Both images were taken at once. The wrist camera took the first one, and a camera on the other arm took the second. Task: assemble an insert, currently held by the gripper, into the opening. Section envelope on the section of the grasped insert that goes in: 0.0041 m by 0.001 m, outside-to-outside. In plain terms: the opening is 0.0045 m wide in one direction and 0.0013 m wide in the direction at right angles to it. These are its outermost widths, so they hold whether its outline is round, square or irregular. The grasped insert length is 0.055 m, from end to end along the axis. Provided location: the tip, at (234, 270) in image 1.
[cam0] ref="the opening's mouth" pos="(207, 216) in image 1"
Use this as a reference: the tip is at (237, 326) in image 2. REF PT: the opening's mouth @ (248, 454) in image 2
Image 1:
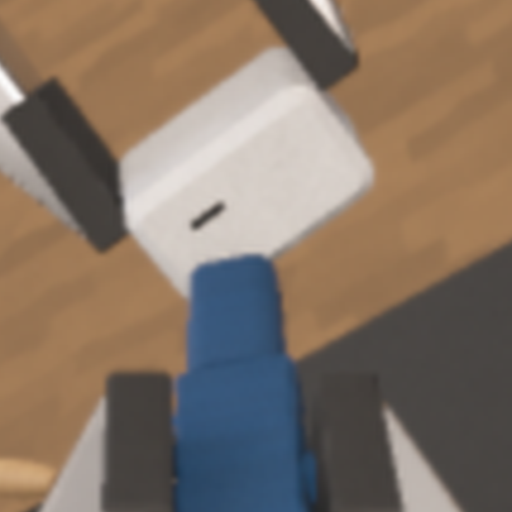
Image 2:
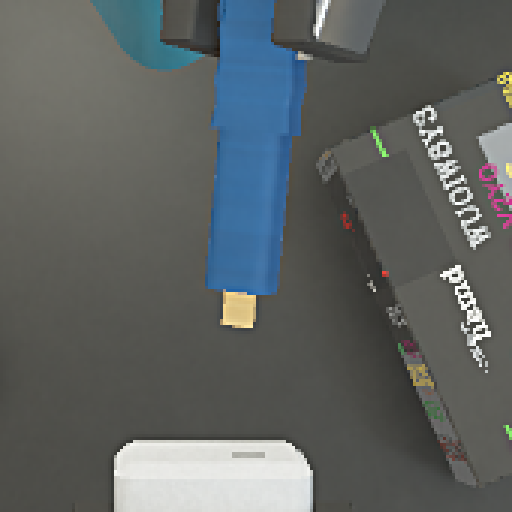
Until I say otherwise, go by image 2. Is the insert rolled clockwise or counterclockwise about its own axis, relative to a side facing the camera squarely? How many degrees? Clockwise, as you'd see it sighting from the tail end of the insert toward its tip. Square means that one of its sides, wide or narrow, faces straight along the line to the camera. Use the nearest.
Unclear from this view: somewhere between 42° clockwise and 4° counterclockwise. A closer look or another angle would help.
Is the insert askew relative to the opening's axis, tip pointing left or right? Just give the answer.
left
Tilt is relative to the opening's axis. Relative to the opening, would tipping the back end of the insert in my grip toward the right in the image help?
No
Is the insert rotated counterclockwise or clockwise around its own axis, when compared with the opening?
clockwise
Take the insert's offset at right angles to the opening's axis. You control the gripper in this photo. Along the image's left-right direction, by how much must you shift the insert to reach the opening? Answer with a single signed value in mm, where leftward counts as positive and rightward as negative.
-1.6 mm
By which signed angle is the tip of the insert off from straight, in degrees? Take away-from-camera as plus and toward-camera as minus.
+2°
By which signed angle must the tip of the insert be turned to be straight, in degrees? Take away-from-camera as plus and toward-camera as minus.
-2°
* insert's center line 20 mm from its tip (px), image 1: (238, 364)
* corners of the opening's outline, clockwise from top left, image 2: (231, 453), (264, 453), (265, 456), (232, 456)
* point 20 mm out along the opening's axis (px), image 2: (249, 306)
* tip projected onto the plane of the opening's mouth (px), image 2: (237, 455)
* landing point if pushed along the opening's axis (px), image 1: (217, 206)
